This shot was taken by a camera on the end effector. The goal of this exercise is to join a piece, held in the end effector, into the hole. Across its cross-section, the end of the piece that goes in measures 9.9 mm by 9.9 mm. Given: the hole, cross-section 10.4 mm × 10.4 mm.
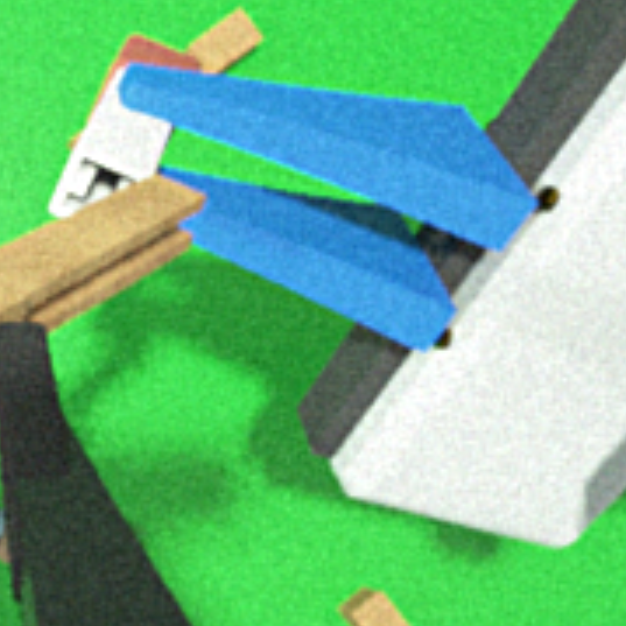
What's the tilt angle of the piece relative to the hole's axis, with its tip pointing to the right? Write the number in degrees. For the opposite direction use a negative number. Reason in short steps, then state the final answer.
Tip at [171, 210]
50 mm back along its center line: [2, 302]
If it were straight, that would be at [119, 371]
The difference has a component of 134.5 px to the left
At about 7.54 px/mm, that's 134.5 / 7.54 = 17.8 mm
Its back end leans asin(17.8 / 50) = 21° that way, so its tip points to the right
Answer: 21
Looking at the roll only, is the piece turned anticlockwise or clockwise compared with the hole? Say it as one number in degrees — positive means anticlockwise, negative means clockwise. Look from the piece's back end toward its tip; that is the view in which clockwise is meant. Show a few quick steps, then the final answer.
Across its tip, its midline runs from [145, 199] to [197, 222]
Matched to the hole, that would run from [147, 195] to [195, 226]
So it's rolled about 9° anticlockwise
Answer: 9
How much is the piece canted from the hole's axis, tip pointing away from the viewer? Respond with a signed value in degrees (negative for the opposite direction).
2
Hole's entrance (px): [99, 194]
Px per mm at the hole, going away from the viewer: 5.3
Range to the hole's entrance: 19.7 cm
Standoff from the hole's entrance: 2.1 mm
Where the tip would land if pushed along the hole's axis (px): [173, 205]
